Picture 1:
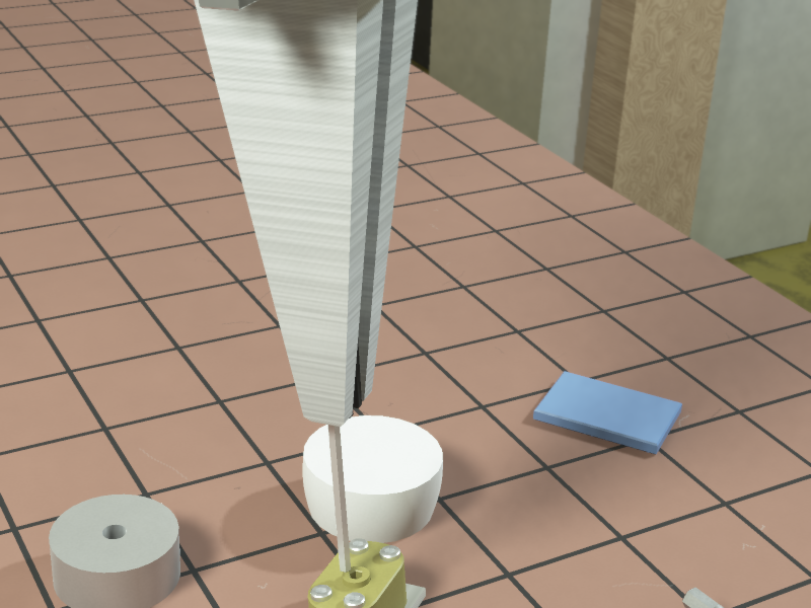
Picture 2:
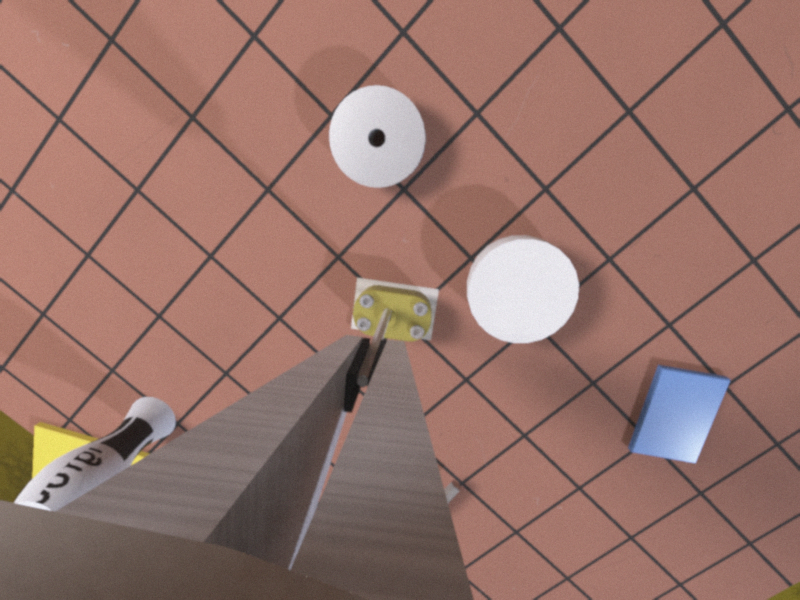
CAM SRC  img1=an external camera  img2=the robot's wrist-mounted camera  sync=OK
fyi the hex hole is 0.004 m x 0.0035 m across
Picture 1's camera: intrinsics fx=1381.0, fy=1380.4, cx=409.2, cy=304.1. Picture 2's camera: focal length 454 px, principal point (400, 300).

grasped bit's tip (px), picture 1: (345, 569)
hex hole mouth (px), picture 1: (355, 574)
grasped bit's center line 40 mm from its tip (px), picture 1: (335, 450)
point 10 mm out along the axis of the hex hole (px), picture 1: (353, 545)
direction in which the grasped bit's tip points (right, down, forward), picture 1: [0.05, 0.90, 0.43]
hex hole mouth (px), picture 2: (387, 318)
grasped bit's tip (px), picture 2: (387, 311)
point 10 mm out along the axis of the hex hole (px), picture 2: (385, 323)
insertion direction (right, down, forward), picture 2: [0.05, -0.18, 0.98]
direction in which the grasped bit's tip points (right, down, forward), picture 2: [0.05, -0.20, 0.98]
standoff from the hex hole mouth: 1.1 mm
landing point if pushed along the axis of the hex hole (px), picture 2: (387, 311)
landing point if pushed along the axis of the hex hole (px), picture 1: (345, 572)

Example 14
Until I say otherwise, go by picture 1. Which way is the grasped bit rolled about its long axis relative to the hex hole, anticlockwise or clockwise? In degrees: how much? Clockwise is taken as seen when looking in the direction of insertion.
Can't tell exactly from this view: somewhere between 20° clockwise and 9° anticlockwise. I'd look again from closer, or from another side.

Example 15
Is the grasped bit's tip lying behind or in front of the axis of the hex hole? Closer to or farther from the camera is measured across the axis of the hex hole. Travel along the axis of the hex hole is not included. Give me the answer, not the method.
behind

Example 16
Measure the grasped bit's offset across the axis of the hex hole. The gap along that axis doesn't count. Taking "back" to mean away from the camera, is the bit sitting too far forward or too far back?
too far back

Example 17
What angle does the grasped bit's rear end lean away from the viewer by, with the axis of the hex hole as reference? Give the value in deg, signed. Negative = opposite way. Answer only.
0
